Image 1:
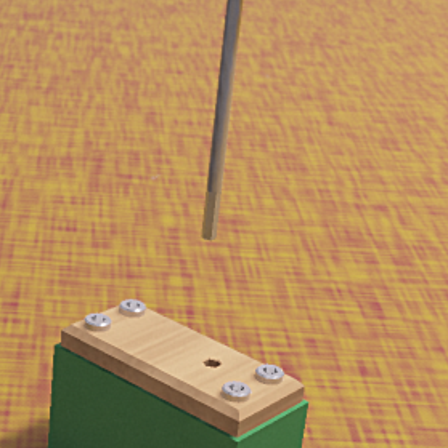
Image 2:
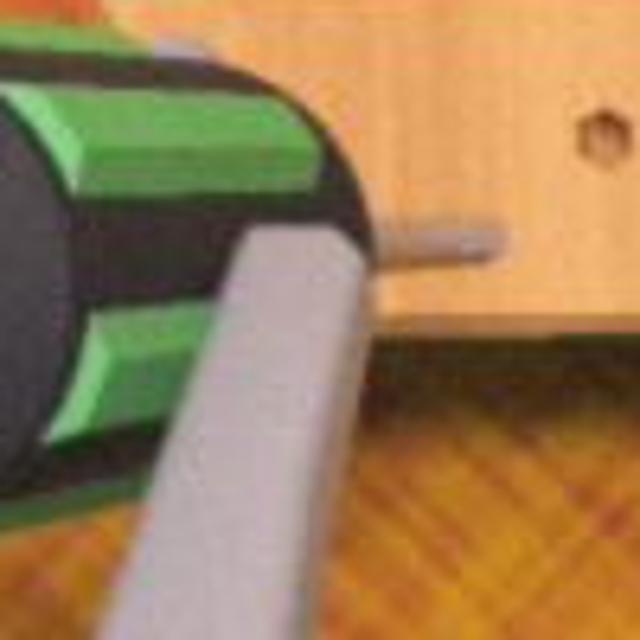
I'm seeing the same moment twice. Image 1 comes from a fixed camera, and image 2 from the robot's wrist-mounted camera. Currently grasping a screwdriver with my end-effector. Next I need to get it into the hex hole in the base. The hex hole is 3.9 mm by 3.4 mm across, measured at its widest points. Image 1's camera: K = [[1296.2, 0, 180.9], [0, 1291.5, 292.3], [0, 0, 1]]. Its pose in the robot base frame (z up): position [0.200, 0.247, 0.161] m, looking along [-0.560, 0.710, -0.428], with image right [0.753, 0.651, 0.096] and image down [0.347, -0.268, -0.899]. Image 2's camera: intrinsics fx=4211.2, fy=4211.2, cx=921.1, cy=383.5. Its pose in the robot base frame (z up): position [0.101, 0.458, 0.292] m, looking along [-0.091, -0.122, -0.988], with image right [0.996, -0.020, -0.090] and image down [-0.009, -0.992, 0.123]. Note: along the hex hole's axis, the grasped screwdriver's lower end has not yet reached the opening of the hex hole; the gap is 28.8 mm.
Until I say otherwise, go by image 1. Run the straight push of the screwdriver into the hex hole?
No. Swing the screwdriver's rear end 5° toward the viewer, pivoting on its tip. Shift the screwdriver 4 mm to the right and 2 mm away from the viewer. Then slide it straight in.
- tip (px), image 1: x=208, y=238
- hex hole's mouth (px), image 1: x=212, y=362
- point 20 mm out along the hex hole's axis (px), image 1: x=222, y=277
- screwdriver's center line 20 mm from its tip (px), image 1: x=219, y=141
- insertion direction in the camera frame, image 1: [-0.10, 0.90, 0.43]
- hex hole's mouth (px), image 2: x=603, y=140
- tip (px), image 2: x=485, y=236
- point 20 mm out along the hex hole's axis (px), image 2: x=546, y=162
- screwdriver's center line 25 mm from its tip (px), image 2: x=360, y=246
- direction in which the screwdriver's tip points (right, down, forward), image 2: [0.15, -0.05, 0.99]
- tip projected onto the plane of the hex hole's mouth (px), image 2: x=573, y=196
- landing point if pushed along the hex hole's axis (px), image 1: x=194, y=364
